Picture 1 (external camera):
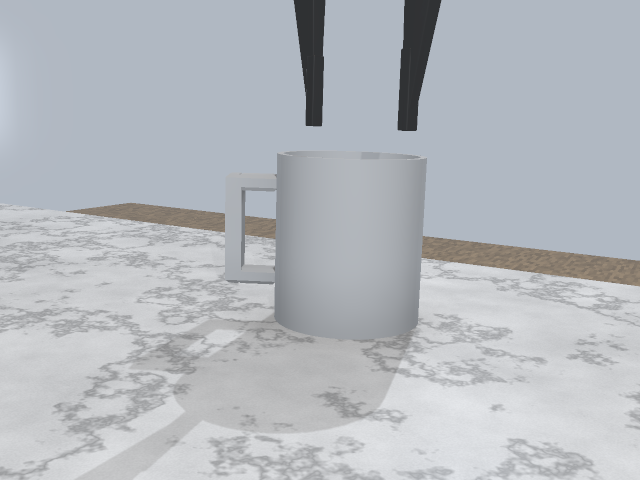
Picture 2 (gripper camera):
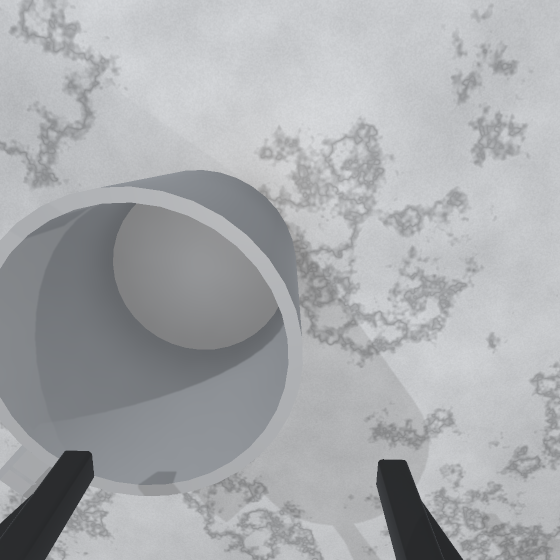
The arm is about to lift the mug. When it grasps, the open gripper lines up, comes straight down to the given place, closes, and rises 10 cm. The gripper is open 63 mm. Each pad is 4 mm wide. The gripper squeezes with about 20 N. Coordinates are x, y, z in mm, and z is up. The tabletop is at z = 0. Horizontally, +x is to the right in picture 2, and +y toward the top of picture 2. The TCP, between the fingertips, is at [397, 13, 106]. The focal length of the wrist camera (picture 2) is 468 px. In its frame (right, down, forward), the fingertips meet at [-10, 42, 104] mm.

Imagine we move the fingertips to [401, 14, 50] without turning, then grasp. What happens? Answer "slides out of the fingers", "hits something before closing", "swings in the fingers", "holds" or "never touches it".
holds

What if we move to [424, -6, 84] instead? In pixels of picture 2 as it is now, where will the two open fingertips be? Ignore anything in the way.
[231, 474] and [458, 480]
